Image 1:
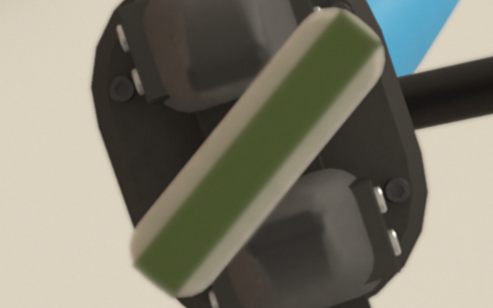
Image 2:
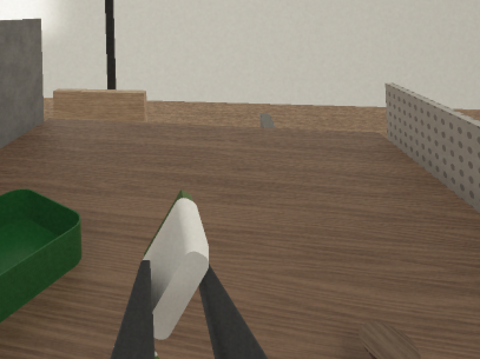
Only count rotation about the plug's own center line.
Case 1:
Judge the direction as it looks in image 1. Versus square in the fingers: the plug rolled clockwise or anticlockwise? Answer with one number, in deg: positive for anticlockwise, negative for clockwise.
31.8

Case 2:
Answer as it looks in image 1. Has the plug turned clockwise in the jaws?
no

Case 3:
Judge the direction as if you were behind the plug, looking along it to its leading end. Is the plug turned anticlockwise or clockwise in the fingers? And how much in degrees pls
clockwise, 31.8 deg

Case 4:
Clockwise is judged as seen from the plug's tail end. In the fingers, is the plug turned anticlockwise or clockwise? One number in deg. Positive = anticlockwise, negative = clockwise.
-31.8
